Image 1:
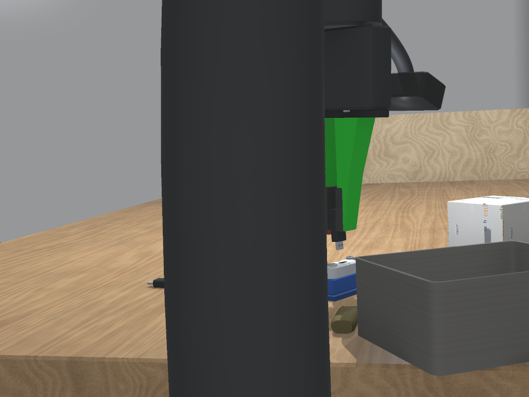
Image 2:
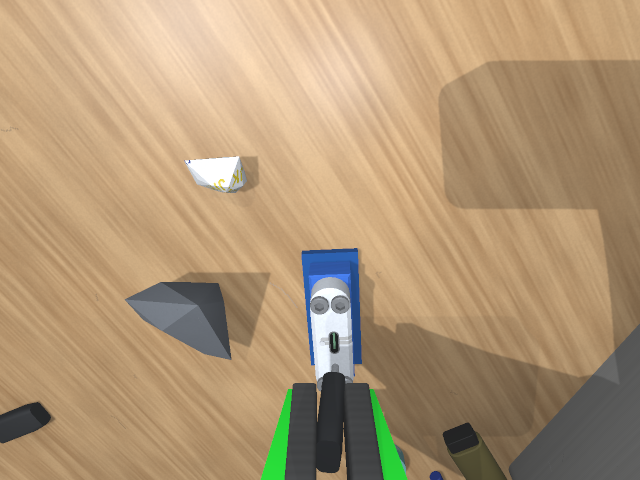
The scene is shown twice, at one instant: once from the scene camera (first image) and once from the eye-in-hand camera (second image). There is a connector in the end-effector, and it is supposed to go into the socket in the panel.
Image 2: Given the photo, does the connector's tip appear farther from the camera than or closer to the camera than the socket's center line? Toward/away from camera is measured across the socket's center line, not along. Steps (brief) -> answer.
Image 2: tip at [335, 373], socket at [334, 342]
Image 1: tip at [339, 249], socket at [342, 262]
Let g be the gap along the axis, d the offset away from image 2's camera, and s the offset to the right in image 2
s ≈ 0.5 mm
In image 2 it looks 10.0 mm out along the axis: 0.58 g + 0.82 d = 10.0
In image 1 it looks 10.7 mm out along the axis: 0.98 g - 0.13 d - 0.11 s = 10.7
Solving: g = 11.5 mm, d = 4.1 mm
Answer: Farther
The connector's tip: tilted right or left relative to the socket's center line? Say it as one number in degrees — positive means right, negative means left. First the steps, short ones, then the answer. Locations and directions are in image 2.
Tip at [335, 373]
30 mm back along its center line: [328, 446]
If it were straight, that would be at [334, 446]
The difference has a component of 5.8 px left
At about 3.69 px/mm, that's 5.8 / 3.69 = 1.6 mm
Its tail end leans asin(1.6 / 30) = 3° that way, so its tip points right
Answer: 3
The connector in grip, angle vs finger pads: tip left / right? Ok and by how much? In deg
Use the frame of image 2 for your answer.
Right, 5°
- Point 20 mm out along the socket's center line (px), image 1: [342, 238]
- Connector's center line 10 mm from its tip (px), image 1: [338, 237]
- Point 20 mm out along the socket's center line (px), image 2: [333, 380]
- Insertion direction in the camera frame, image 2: [0.04, -0.37, 0.93]
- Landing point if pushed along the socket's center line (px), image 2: [335, 352]
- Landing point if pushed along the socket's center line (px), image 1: [340, 263]
